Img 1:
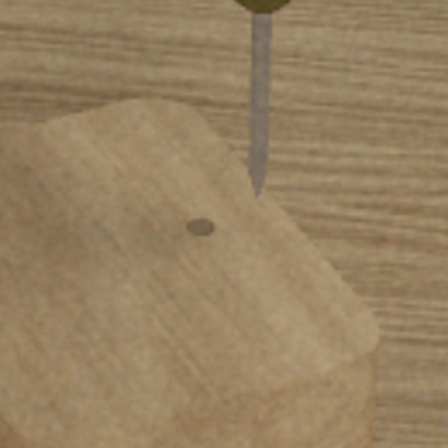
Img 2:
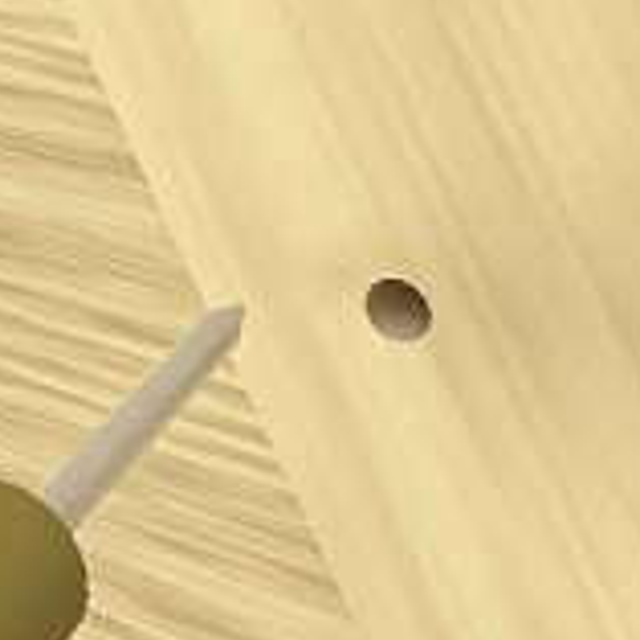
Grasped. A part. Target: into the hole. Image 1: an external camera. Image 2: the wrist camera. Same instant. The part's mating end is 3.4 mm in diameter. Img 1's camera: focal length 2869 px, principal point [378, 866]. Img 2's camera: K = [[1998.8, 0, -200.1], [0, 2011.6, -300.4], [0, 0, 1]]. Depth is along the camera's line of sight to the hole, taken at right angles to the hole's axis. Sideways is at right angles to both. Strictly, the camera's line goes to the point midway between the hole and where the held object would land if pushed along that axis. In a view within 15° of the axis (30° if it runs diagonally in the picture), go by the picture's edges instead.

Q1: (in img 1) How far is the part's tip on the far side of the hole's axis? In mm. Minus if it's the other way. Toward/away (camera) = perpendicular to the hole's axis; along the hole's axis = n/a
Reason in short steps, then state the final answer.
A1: Img 1: tip at [257, 196], hole at [201, 227]
Img 2: tip at [242, 305], hole at [397, 310]
Let g be the gap along the axis, d the offset away from img 1's camera, and s the offset to the right in img 1
s ≈ 9.9 mm
In img 1 it looks 5.7 mm out along the axis: 0.81 g + 0.58 d - 0.01 s = 5.7
In img 2 it looks -9.4 mm across the axis (right is positive): 0.5 d - 0.86 s = -9.4
Solving: g = 8.4 mm, d = -1.8 mm
Answer: -1.8
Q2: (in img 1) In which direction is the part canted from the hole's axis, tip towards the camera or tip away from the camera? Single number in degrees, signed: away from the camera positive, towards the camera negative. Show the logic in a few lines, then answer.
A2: If it were straight, the part would be seen about 55° from end-on
It's seen about 55° from end-on
Its back end leans 55 - 55 = 0°
Answer: 0
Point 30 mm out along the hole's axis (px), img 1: [202, 83]
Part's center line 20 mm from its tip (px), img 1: [259, 99]
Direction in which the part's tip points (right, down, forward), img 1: [-0.05, 0.66, 0.75]
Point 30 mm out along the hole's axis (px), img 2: [268, 487]
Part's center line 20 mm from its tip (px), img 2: [142, 416]
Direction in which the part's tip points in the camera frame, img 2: [0.54, -0.14, 0.83]
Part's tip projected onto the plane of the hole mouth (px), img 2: [277, 266]
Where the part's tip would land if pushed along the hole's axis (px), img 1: [256, 234]
